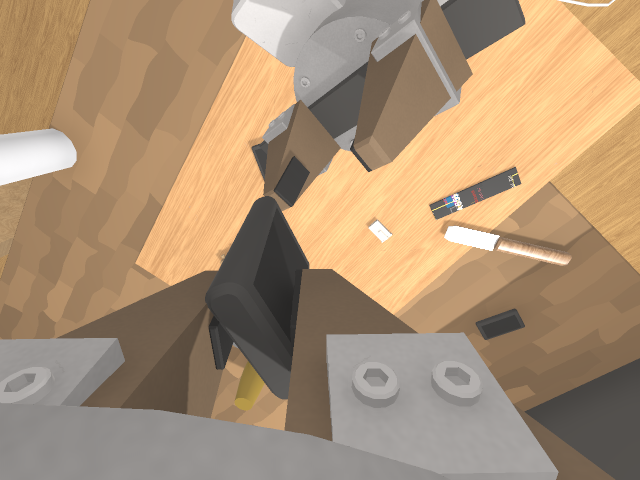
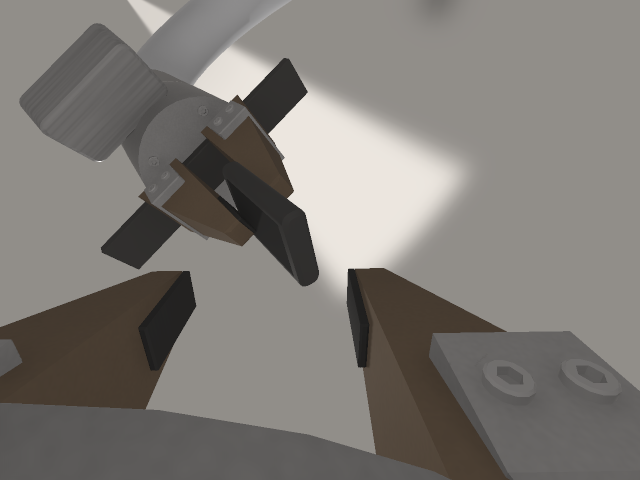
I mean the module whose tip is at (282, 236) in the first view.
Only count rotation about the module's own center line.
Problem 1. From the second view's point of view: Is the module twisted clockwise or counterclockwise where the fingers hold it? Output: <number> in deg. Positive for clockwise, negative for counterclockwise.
24
